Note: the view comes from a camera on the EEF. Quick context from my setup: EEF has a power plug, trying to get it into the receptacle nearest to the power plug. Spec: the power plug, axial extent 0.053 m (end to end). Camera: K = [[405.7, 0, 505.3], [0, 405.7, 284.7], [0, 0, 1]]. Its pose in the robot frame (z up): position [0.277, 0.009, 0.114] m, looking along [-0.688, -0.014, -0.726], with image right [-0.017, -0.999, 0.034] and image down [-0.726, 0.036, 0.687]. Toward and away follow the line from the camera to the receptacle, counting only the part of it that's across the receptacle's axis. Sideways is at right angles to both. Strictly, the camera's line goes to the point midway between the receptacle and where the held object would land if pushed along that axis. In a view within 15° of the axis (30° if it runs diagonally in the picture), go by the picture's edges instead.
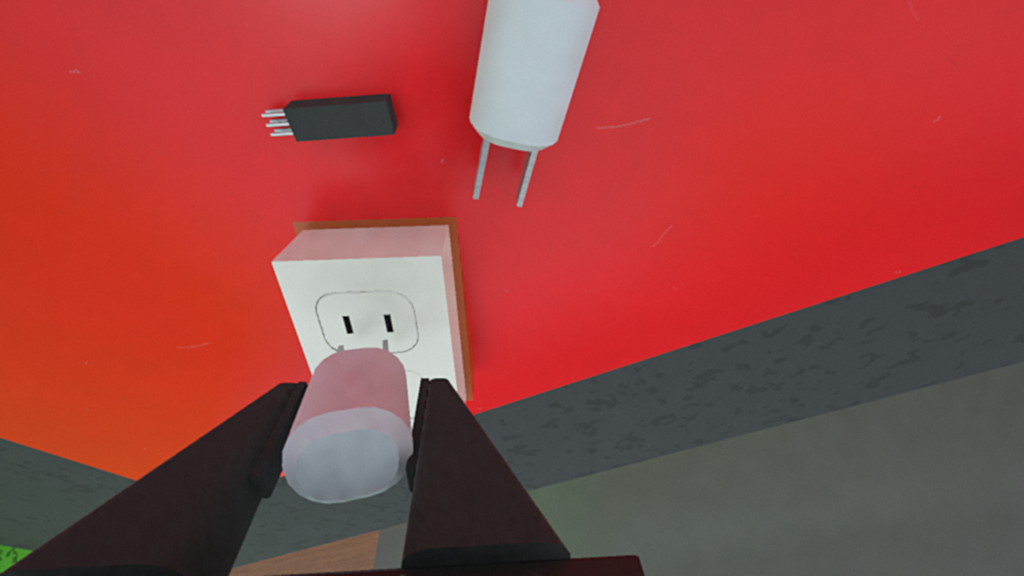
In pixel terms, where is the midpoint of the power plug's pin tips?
(364,351)

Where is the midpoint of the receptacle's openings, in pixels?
(368,324)

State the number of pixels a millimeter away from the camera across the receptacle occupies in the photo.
2.5

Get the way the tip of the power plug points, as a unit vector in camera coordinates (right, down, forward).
[-0.27, -0.24, 0.93]

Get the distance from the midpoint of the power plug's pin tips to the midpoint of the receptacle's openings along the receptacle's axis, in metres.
0.0071 m

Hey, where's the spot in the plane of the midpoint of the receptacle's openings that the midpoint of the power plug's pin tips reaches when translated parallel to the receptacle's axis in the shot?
(370,337)

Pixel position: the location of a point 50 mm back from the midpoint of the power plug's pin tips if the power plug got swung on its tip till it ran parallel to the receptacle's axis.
(297,515)

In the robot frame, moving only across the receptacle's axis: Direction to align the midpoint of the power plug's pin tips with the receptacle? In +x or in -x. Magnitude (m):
+x, 0.0050 m

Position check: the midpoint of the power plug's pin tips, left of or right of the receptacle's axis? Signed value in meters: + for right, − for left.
0.0022

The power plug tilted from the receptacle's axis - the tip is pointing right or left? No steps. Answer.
Left

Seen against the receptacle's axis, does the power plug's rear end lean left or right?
Right

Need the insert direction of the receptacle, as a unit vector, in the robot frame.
[-0.22, 0.00, -0.98]

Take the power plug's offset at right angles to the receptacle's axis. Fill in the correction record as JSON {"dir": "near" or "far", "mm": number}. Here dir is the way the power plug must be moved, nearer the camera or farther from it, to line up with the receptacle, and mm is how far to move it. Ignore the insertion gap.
{"dir": "near", "mm": 4.6}

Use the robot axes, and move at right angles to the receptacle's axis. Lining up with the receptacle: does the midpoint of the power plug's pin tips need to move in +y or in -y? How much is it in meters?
-y, 0.0003 m

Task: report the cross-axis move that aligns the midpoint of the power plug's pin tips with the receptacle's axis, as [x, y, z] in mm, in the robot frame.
[5.0, -0.3, -1.1]

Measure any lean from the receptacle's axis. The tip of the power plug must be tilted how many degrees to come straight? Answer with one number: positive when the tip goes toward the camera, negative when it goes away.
+21°

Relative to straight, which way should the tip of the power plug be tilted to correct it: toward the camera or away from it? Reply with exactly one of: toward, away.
toward
